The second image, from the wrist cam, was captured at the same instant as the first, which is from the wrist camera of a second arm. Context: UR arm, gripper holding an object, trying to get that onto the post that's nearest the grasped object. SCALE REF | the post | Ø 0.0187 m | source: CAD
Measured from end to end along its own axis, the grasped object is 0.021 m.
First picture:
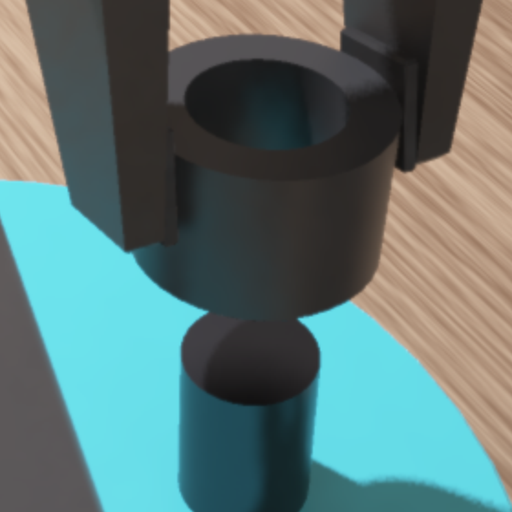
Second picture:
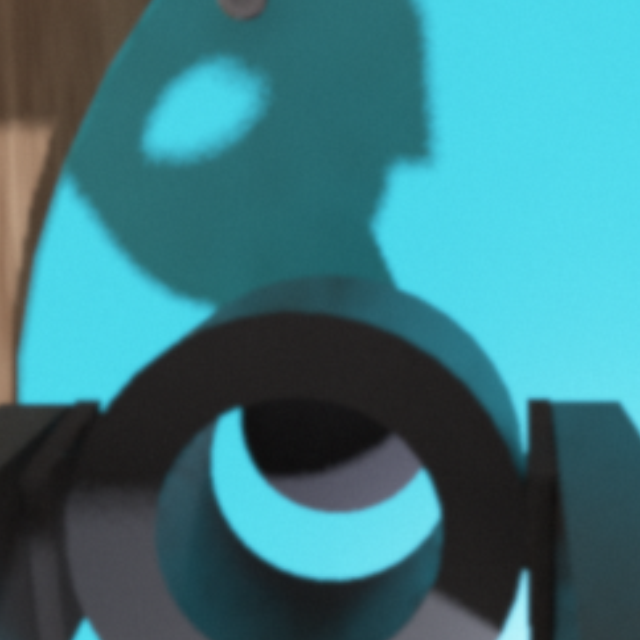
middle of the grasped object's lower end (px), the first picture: (253, 239)
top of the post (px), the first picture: (250, 353)
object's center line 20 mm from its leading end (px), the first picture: (266, 106)
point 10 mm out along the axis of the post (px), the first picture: (253, 299)
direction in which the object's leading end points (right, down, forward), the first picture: [-0.02, 0.83, 0.55]
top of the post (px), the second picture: (339, 418)
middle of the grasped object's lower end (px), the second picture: (332, 464)
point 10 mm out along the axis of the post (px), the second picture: (334, 437)
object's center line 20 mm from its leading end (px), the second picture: (299, 534)
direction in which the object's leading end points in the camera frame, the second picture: [-0.04, -0.14, 0.99]
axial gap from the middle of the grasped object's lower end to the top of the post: 20 mm
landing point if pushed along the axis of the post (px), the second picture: (342, 422)
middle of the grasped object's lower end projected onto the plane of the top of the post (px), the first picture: (247, 352)
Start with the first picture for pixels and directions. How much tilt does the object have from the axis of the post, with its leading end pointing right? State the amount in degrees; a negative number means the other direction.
-2
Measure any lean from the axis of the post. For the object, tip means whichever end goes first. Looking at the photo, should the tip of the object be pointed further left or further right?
It should be pointed further right.
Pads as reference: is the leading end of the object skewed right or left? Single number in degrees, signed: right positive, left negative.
0
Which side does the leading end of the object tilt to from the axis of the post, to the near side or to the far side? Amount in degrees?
near side, 4°
